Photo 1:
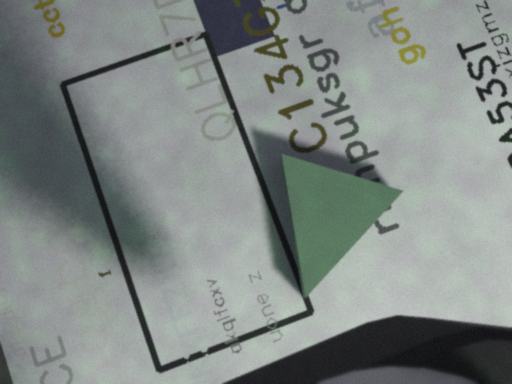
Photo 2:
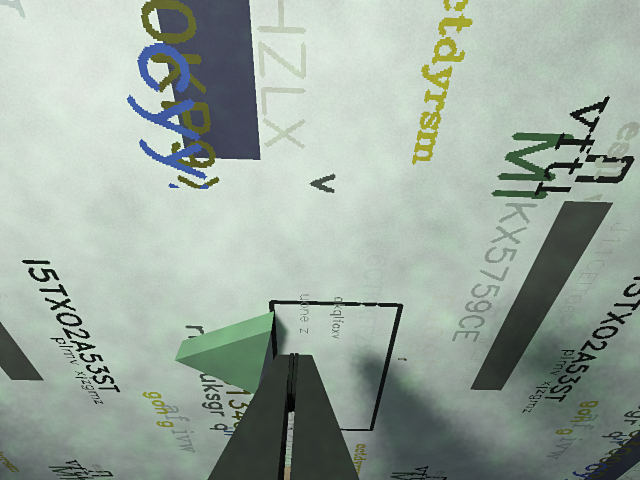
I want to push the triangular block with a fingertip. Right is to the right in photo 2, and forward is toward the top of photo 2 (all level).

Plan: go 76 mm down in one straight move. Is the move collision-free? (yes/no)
no
